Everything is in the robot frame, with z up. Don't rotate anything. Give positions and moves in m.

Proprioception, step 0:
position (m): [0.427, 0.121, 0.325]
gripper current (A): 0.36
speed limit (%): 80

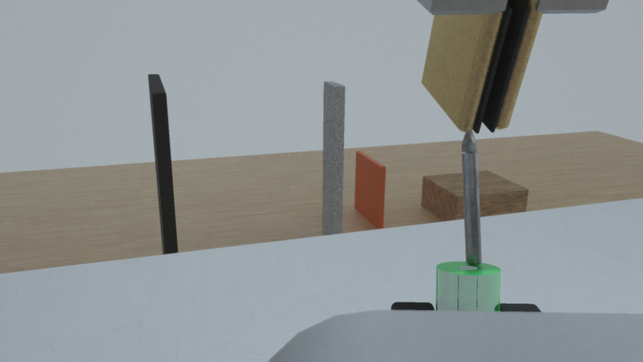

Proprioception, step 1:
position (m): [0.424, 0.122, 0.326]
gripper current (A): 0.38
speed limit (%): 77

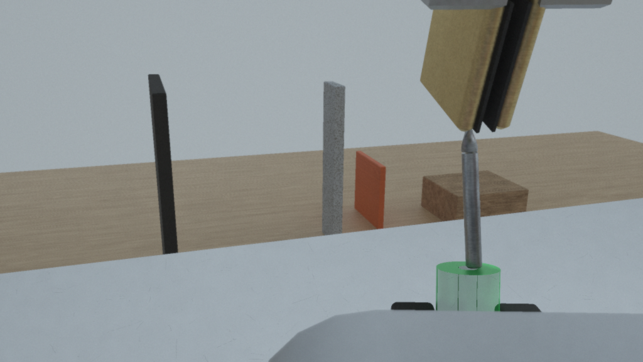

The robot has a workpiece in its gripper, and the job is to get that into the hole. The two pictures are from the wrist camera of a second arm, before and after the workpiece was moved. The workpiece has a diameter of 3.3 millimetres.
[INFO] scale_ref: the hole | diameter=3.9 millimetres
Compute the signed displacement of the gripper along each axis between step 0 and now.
[-0.003, 0.001, 0.001]

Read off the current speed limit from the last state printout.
77%

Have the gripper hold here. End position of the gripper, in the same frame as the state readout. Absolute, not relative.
[0.424, 0.122, 0.326]
